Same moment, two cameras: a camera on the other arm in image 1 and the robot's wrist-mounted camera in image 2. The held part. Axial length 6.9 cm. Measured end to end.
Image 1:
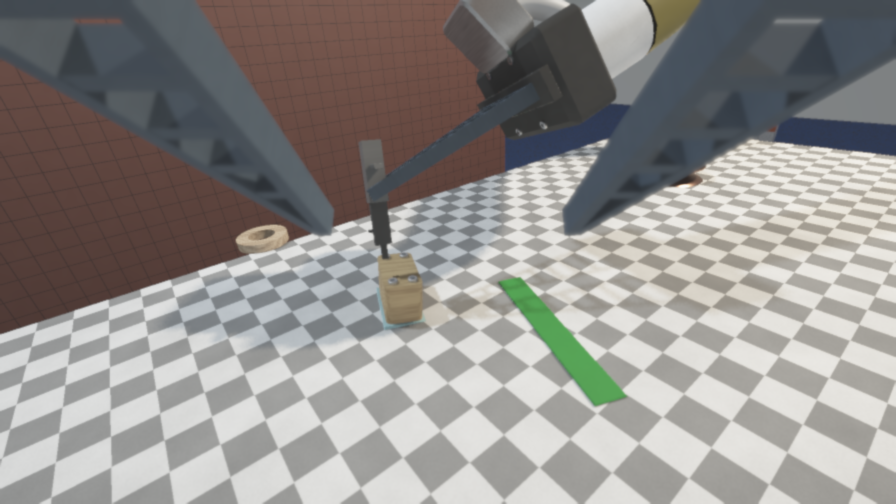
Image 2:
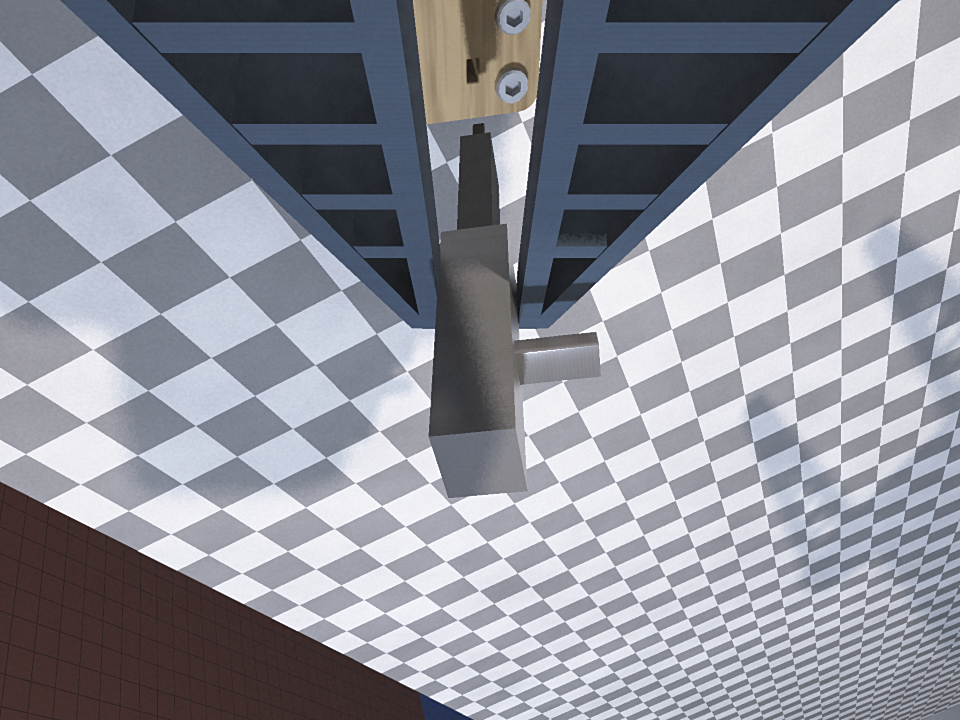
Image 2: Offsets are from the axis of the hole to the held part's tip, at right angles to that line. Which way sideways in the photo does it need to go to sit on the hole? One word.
right
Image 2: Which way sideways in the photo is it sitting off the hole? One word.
left
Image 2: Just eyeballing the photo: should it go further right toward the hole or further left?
It should go further right.
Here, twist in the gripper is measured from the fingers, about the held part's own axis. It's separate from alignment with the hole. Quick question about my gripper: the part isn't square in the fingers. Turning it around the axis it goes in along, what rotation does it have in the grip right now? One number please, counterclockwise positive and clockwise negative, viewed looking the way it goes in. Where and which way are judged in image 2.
9°
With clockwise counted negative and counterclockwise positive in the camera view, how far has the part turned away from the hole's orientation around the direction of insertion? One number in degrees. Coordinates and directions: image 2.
+9°
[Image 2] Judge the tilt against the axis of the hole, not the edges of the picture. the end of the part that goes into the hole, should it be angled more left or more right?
left
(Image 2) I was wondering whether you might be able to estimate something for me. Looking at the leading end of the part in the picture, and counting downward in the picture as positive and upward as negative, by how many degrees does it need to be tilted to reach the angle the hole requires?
+3°
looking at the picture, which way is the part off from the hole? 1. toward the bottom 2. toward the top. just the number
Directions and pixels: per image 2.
1
